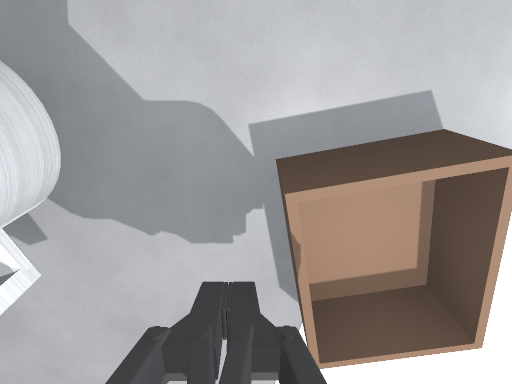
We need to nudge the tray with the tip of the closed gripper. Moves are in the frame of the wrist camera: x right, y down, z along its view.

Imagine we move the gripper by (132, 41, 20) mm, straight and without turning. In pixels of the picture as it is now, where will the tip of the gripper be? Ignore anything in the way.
(494, 362)

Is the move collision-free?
No
